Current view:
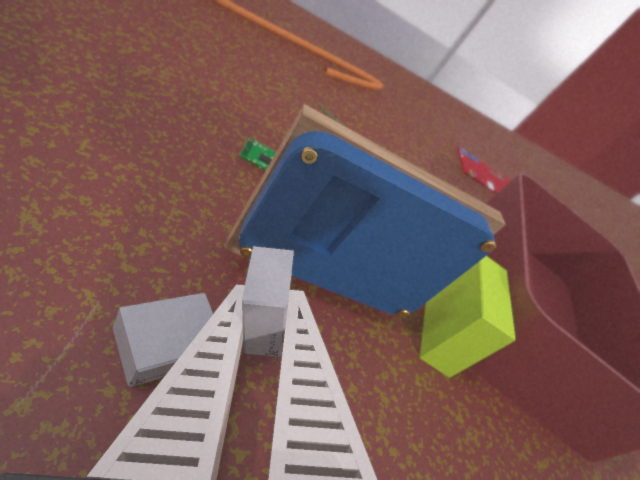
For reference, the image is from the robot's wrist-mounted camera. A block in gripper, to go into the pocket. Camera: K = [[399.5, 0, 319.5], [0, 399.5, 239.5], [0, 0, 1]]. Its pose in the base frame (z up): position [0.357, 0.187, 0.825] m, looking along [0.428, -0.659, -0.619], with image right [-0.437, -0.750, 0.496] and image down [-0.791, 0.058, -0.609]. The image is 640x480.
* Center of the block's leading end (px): (272, 276)
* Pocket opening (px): (331, 219)
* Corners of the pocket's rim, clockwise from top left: (333, 175), (380, 198), (329, 256), (287, 238)
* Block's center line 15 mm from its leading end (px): (266, 312)
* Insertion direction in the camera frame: [0.03, -0.70, 0.71]
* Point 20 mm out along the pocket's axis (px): (330, 258)
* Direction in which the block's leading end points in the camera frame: [0.03, -0.70, 0.71]
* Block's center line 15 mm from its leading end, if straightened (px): (266, 312)
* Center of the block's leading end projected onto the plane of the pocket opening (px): (280, 224)

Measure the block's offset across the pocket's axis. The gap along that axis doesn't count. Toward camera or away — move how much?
5.0 mm toward the camera.

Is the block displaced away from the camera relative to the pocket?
Yes

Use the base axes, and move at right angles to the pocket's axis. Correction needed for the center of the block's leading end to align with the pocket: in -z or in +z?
+z

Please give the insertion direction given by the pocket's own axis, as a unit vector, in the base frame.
[0.84, -0.54, 0.00]

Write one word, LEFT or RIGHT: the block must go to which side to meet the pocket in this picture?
RIGHT

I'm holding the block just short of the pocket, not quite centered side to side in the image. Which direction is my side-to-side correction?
Rightward.

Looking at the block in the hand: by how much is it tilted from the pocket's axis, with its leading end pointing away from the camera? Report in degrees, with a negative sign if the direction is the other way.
0

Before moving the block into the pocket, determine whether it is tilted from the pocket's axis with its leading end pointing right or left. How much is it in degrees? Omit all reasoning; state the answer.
0°

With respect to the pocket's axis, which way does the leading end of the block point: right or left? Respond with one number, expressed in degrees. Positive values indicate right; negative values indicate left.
0

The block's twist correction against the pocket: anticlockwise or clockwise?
The twist correction is clockwise.

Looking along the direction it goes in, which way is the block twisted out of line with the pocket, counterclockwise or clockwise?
It's twisted 23° counterclockwise out of line.

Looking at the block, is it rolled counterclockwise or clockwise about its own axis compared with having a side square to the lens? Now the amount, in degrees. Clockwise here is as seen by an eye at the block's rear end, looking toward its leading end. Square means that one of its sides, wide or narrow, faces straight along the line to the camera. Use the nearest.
Counterclockwise, 4°
